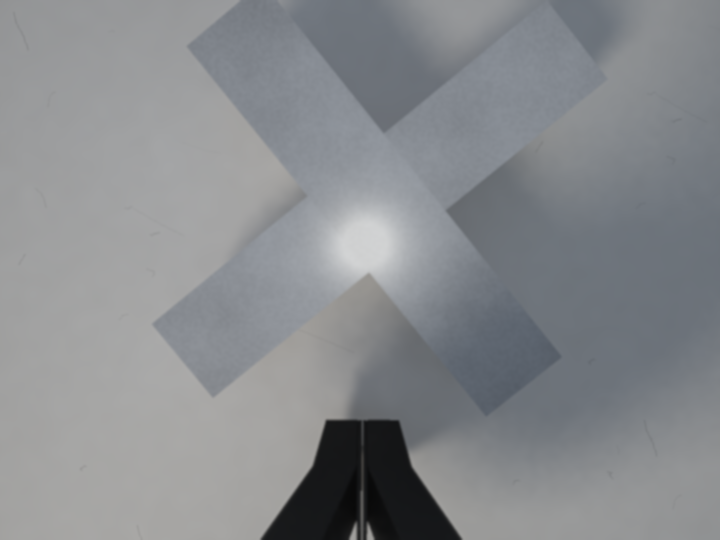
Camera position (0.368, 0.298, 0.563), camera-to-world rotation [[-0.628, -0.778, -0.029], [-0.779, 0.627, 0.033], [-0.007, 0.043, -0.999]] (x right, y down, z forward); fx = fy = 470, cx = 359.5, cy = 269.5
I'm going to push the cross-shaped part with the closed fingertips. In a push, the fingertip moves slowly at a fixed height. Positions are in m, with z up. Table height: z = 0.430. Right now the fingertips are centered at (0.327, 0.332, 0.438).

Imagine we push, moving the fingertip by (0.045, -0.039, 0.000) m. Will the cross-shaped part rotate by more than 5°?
No.
